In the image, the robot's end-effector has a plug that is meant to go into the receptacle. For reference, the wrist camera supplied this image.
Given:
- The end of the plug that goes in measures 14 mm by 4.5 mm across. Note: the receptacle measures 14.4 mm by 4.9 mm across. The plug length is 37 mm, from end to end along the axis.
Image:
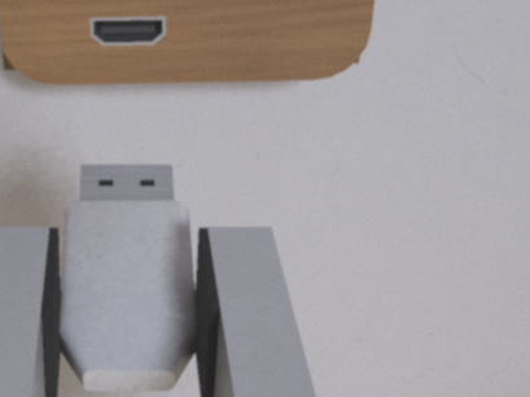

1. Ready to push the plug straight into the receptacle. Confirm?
No. Tilt the plug's back end 16° nearer to the camera, pivoting on its leading end. Shift the plug 1.1 mm to the right and 0.5 mm nearer to the camera. Then guide it straight in.
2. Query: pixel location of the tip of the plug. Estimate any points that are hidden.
(126, 173)
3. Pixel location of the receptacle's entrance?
(127, 31)
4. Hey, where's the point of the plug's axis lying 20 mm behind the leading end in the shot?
(127, 274)
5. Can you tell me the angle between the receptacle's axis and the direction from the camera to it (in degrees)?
21°
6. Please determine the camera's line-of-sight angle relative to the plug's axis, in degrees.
45°
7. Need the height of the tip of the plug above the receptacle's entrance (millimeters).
59.7 mm
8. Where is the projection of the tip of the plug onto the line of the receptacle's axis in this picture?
(133, 170)
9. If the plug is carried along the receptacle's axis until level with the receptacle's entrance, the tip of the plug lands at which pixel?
(122, 33)
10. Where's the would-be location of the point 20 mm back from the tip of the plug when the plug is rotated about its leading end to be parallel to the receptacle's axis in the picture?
(128, 245)
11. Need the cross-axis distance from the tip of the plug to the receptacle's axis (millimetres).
1.2 mm
